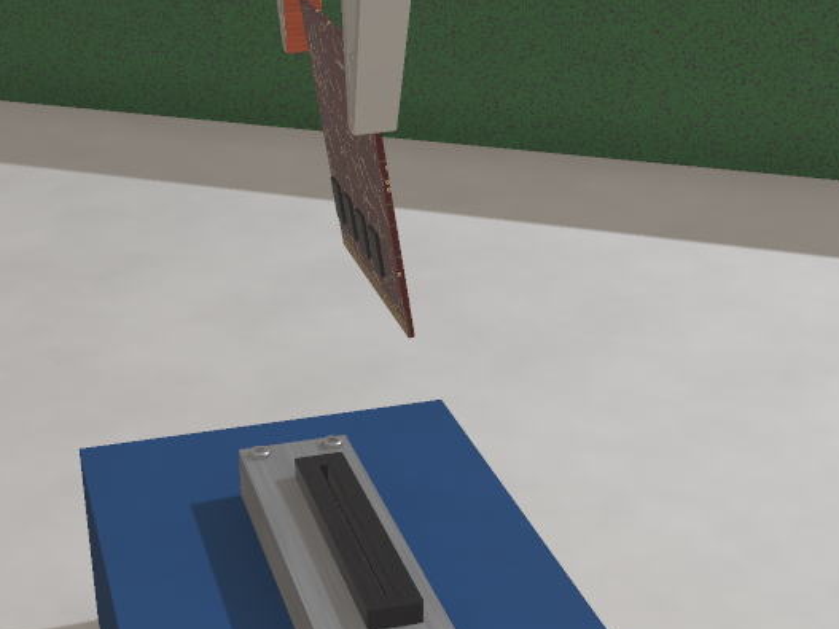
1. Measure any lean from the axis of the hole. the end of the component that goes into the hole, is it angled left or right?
right
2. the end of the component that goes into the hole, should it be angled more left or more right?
left
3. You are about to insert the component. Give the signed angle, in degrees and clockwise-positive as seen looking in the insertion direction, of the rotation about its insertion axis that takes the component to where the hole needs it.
-2°
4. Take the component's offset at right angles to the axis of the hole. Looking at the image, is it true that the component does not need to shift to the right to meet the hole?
Yes
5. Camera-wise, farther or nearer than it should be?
Farther
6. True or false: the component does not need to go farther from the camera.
True
